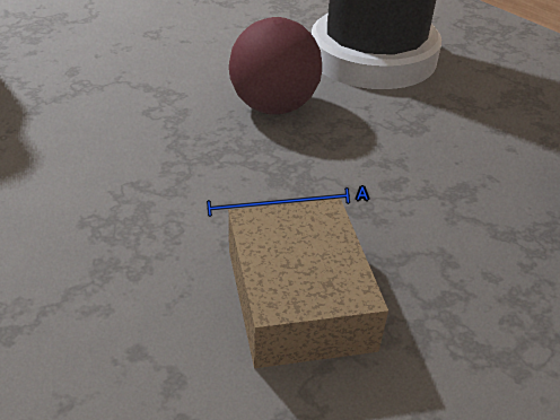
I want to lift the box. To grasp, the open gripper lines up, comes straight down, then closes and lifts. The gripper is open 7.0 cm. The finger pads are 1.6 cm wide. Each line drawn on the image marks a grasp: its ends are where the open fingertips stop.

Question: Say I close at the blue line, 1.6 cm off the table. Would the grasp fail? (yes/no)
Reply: yes
